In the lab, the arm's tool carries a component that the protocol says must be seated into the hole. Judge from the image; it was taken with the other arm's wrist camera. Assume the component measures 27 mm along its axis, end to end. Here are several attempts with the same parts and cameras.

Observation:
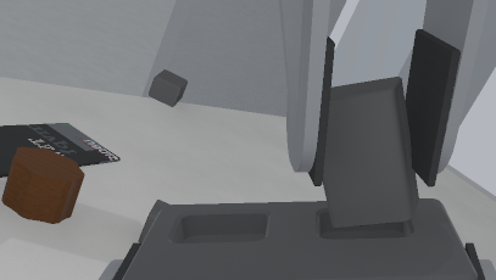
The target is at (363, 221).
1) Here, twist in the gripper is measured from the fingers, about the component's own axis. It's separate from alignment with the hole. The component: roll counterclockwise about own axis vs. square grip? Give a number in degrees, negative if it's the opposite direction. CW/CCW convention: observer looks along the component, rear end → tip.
-27.4
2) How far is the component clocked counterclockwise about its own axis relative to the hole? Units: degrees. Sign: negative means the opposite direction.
-15.3
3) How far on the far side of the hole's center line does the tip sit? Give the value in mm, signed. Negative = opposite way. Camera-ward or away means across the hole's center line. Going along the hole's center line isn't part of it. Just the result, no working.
0
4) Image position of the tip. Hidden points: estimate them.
(376, 213)
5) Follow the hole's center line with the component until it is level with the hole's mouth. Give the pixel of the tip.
(376, 220)

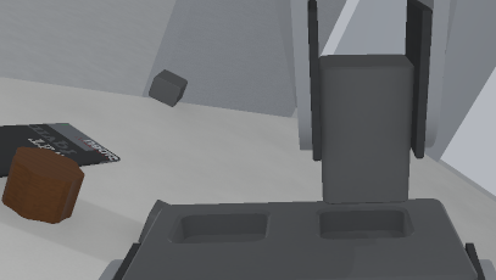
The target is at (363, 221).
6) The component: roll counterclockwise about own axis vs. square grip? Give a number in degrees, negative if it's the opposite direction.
0.0
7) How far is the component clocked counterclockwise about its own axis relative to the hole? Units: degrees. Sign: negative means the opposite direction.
0.0
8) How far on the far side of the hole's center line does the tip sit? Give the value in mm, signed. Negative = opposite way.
0
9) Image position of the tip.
(363, 191)
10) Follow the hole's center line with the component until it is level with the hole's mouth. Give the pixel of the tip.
(363, 221)

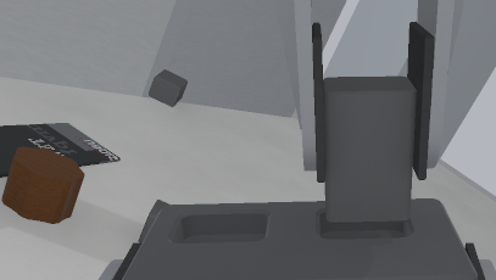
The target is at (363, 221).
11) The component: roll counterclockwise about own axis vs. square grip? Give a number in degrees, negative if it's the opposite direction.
0.0
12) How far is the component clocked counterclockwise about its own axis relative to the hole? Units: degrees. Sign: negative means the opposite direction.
0.0
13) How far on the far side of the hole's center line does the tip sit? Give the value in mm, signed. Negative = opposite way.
0
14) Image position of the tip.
(366, 210)
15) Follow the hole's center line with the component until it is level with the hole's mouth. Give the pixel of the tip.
(366, 221)

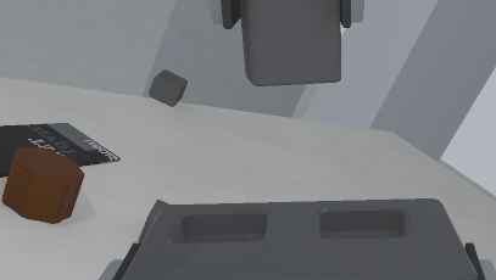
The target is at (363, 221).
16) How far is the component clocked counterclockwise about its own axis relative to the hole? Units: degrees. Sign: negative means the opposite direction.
+11.8
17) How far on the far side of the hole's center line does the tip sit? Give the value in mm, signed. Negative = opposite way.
+5
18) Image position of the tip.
(292, 78)
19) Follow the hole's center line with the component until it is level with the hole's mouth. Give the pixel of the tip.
(299, 214)

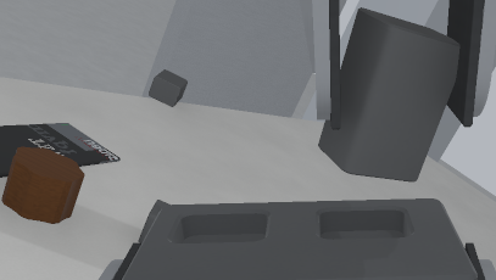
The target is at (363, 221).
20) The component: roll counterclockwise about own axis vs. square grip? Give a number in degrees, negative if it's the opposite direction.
+24.4
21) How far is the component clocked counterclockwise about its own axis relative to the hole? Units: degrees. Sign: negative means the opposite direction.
+24.4
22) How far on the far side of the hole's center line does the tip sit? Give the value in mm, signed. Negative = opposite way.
-5
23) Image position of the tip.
(367, 164)
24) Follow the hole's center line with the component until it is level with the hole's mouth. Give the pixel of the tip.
(366, 231)
